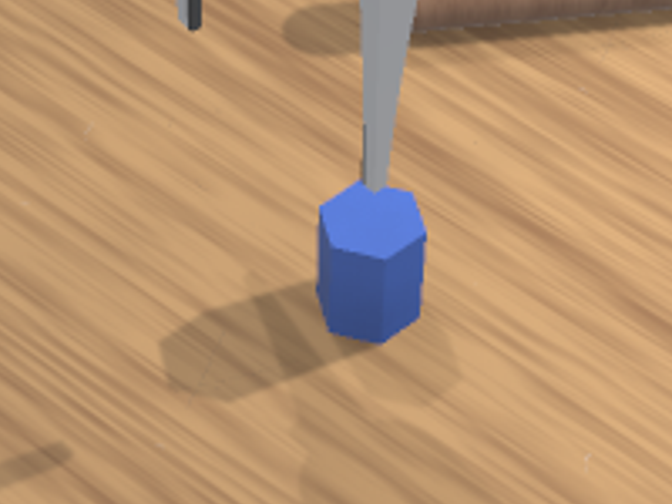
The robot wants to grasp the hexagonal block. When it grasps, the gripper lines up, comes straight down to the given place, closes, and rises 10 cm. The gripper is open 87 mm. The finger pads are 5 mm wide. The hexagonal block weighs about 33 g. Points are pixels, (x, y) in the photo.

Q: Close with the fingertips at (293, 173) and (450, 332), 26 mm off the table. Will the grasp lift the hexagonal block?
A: Yes
